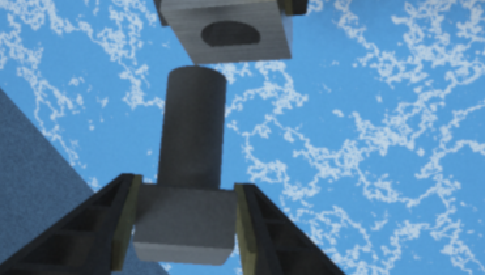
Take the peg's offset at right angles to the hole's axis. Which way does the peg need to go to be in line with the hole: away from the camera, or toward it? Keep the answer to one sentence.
It needs to go toward the camera.

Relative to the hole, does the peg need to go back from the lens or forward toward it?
Forward toward the lens, 3.0 mm.

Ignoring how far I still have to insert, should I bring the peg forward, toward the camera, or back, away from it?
I should bring it forward.

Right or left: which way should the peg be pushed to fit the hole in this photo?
It should be pushed to the right.

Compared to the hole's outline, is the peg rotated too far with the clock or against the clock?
with

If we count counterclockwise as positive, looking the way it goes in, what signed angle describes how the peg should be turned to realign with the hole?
20°

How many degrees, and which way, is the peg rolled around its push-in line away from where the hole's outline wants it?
20° clockwise.
